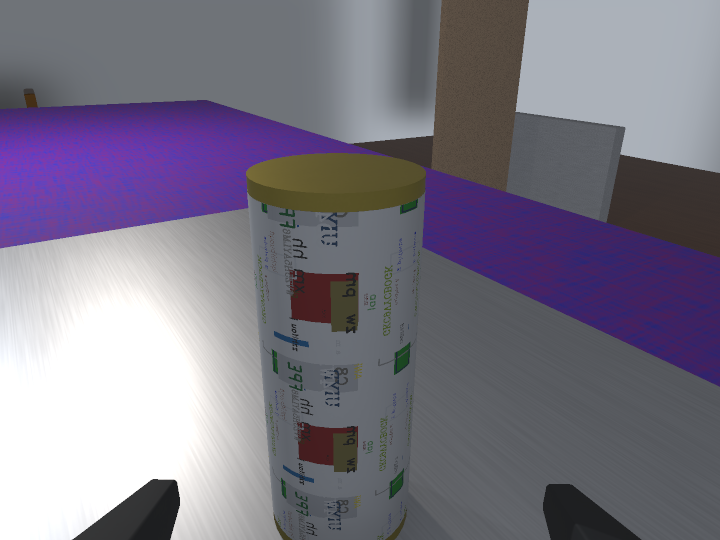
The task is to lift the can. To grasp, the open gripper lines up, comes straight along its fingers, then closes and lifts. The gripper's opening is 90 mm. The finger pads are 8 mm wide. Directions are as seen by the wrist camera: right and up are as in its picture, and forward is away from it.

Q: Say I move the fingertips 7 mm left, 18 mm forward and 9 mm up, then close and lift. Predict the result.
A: The fingers miss it, and close on air.

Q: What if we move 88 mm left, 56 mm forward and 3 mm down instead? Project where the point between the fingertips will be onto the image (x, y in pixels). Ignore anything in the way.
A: (110, 432)
